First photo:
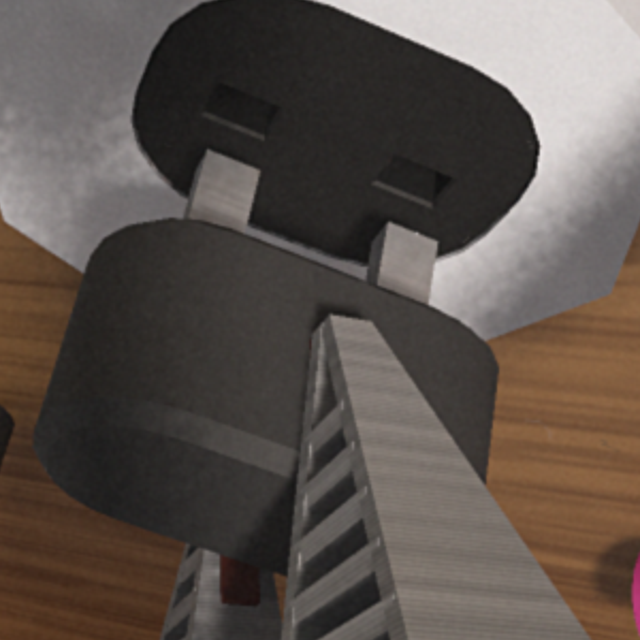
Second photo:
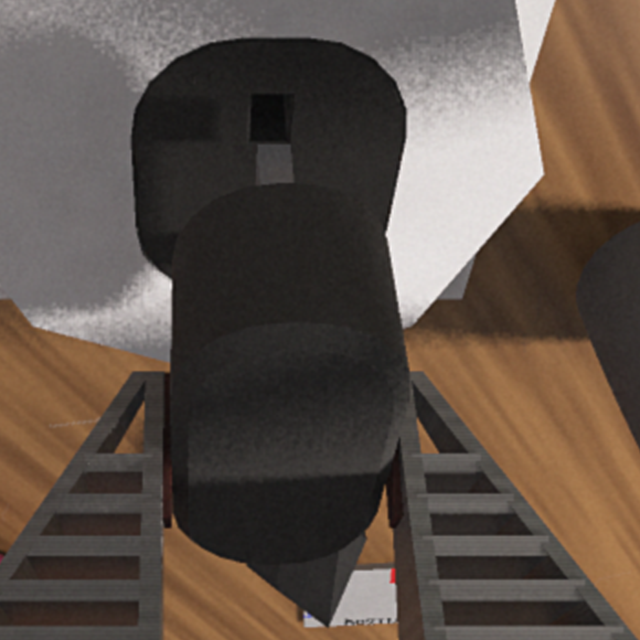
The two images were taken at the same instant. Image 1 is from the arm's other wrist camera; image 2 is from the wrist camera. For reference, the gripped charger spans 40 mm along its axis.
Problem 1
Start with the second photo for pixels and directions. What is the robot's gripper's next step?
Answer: It's lined up and straight, so guide it straight in.
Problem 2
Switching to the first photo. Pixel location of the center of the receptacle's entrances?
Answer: [328, 147]
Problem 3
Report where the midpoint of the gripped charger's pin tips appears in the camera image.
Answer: [318, 203]
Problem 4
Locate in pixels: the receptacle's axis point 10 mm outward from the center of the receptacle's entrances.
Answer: [314, 214]
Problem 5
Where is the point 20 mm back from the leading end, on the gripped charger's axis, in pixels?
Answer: [287, 349]
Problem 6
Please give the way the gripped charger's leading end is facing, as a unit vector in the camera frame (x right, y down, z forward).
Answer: [0.22, -0.87, 0.44]
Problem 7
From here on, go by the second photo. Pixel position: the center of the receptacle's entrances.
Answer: [264, 186]
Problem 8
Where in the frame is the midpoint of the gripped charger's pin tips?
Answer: [267, 228]
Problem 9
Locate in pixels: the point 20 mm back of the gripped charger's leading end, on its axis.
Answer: [274, 338]
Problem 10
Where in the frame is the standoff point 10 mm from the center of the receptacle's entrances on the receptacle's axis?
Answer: [268, 236]
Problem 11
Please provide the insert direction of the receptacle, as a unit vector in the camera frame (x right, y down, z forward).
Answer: [0.00, -0.81, 0.58]
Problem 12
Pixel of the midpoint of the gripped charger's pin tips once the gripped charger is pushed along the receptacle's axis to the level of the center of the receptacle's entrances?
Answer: [264, 187]
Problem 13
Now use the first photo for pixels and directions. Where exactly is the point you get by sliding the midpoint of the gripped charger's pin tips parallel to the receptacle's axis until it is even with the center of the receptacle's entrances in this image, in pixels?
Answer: [329, 148]
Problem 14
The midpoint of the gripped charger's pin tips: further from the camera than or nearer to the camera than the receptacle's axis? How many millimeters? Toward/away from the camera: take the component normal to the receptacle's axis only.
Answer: 0.1 mm further
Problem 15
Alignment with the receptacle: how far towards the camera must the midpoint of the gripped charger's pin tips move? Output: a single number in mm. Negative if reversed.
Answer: 0.1
